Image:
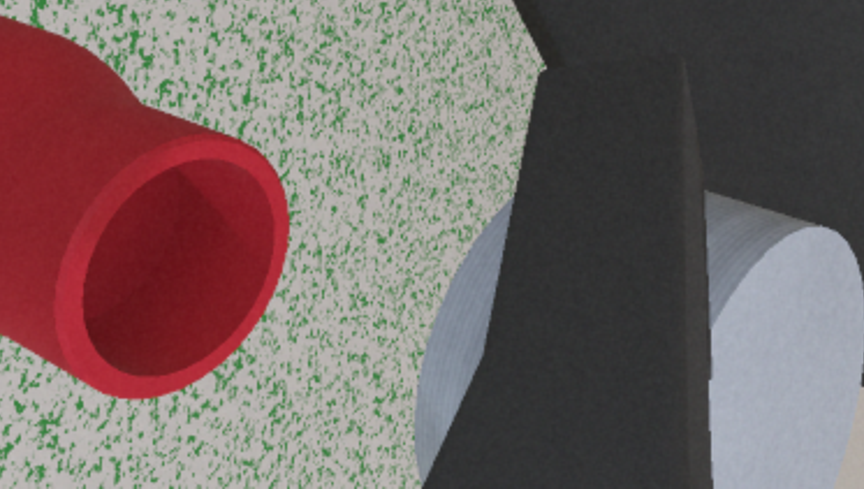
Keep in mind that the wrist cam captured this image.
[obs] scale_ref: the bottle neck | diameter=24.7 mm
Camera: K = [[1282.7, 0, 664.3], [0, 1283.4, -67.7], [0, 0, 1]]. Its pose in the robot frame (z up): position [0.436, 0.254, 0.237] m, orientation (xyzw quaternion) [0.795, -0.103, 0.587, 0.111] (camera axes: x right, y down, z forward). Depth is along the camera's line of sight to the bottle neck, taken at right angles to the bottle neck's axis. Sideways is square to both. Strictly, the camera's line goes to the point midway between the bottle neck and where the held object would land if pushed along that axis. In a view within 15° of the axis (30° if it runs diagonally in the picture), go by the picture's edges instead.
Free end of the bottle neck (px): (185, 266)
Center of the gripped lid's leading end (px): (548, 343)
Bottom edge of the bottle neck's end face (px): (118, 392)
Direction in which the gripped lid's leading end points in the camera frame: [-0.82, -0.15, 0.55]
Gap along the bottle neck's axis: 37.9 mm
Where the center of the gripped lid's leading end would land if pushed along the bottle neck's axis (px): (243, 216)
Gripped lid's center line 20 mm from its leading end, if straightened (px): (765, 433)

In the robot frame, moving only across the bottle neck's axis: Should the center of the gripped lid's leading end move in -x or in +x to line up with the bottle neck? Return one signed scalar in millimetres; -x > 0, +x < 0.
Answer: +6.5

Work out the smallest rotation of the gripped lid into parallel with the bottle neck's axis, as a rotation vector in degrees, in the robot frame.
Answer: [0, 0, 0]

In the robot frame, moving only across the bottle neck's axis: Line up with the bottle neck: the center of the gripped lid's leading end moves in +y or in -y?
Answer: -y

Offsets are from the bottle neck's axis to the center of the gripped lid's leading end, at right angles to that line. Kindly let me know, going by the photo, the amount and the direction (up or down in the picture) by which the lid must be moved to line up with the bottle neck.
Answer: Down, 6.1 mm

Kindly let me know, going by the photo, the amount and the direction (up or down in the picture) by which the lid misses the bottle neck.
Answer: Up, 6.1 mm

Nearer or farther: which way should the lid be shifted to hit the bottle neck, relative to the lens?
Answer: Nearer

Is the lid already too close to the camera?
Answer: No

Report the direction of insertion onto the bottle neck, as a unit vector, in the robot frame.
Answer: [0.31, 0.00, -0.95]
